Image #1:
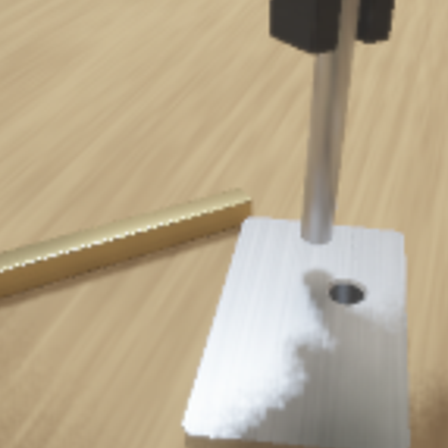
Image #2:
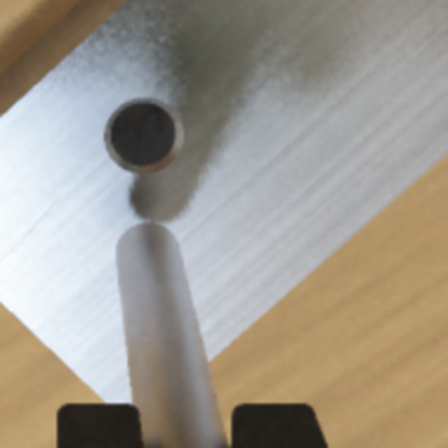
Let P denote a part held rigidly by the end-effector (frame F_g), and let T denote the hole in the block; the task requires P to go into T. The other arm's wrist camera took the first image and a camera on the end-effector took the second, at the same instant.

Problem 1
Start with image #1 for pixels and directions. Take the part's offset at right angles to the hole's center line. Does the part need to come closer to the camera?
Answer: Yes.
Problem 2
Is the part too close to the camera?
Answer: No.
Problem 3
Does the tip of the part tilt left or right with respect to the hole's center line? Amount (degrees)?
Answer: Left, 1°
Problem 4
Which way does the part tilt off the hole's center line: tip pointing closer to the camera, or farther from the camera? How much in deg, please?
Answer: Closer, 3°
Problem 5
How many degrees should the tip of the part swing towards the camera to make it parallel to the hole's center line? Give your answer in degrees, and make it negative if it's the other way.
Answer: -3
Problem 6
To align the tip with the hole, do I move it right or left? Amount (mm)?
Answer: Right, 9 mm
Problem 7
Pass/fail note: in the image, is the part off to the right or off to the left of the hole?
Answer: Off to the left
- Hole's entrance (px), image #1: (346, 291)
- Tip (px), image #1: (316, 238)
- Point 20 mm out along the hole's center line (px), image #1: (354, 227)
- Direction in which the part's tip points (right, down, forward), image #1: [-0.10, 0.79, 0.60]
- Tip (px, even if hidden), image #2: (147, 250)
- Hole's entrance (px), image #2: (143, 136)
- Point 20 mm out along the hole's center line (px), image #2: (161, 180)
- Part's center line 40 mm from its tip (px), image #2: (173, 395)
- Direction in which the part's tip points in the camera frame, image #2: [0.00, -0.23, 0.97]
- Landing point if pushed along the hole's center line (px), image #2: (139, 226)
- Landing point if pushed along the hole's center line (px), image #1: (314, 266)
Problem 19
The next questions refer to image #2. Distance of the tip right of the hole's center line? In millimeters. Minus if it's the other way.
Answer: -5
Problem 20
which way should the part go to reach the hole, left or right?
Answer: right
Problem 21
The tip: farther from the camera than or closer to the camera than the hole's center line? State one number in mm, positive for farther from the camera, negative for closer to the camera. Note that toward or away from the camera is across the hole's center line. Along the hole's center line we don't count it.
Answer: 12
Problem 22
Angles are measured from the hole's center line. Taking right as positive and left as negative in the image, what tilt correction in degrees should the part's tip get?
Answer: -3°
